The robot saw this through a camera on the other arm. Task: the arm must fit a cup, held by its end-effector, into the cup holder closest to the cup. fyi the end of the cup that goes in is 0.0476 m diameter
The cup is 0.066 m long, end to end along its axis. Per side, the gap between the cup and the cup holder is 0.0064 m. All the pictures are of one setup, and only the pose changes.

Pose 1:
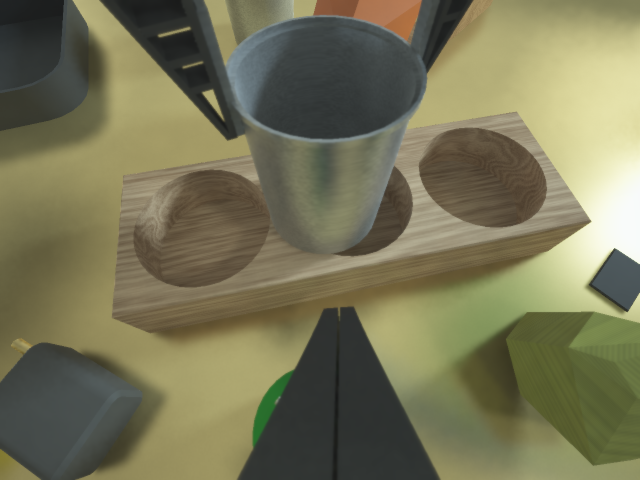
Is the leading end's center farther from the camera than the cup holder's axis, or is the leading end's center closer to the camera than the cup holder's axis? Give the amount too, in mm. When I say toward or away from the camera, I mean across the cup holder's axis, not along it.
Closer, 7 mm

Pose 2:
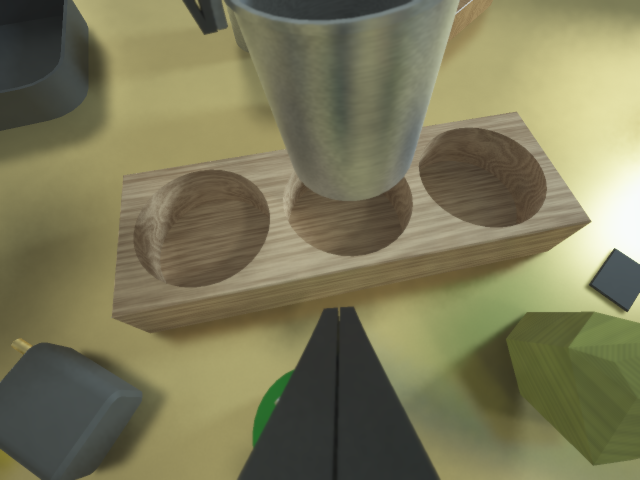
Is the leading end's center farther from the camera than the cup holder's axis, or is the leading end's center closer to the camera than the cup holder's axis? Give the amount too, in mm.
Farther, 3 mm
